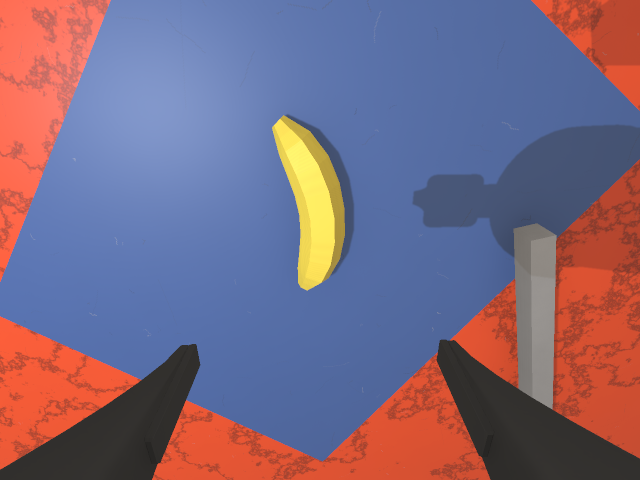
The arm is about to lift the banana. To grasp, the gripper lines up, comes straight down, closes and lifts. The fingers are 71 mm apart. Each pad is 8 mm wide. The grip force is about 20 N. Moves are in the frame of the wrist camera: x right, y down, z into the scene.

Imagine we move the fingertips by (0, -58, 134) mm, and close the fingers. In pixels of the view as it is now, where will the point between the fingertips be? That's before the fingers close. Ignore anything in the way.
(319, 203)

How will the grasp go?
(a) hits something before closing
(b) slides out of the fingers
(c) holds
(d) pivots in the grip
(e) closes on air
e

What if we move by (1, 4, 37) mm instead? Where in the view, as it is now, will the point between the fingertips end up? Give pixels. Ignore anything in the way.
(322, 331)

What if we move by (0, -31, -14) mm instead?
(318, 249)

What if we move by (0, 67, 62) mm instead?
(319, 450)

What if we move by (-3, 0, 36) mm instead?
(311, 323)
